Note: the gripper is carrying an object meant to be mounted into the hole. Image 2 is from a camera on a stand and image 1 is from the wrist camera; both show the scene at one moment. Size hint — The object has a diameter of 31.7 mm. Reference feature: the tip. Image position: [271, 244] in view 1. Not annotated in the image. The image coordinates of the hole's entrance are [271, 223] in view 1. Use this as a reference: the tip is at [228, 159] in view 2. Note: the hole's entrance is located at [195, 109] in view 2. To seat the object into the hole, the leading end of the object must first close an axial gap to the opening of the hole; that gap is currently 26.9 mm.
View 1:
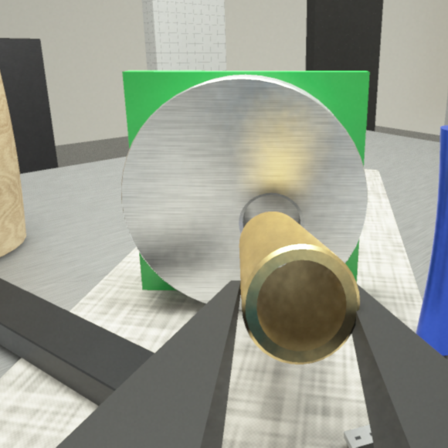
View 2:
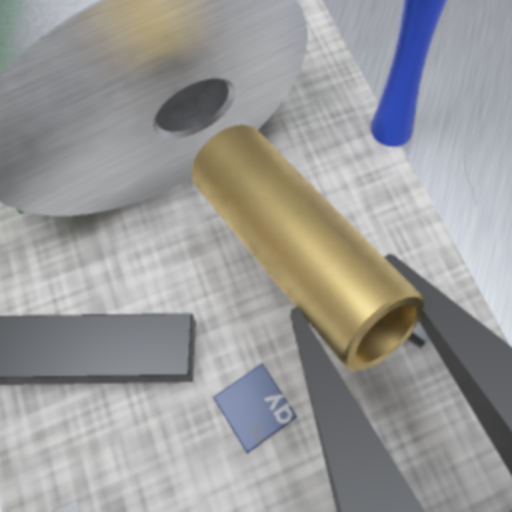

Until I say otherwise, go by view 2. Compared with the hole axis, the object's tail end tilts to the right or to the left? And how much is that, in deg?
right, 8.5°
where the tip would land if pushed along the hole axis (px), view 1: [272, 222]
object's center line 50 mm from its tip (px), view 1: [283, 267]
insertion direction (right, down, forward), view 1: [0.02, -0.26, 0.96]
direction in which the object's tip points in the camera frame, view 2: [-0.57, -0.55, 0.60]
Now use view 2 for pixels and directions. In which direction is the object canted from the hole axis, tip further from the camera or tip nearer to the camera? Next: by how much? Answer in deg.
further, 15.0°
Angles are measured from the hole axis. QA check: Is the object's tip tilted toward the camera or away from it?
The tip is tilted 15.0° away from the camera.
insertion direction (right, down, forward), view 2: [-0.50, -0.76, 0.40]
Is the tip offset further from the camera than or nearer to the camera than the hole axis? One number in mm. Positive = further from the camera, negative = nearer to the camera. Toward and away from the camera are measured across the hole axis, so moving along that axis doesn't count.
-1
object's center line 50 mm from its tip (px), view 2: [304, 243]
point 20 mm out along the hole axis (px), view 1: [270, 239]
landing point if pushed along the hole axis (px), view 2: [196, 107]
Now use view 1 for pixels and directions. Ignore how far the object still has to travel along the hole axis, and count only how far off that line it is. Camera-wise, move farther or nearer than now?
Farther
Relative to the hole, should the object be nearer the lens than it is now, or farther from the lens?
Farther
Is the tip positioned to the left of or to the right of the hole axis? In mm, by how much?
right, 1 mm
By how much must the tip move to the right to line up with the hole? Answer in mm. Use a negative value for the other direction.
-1
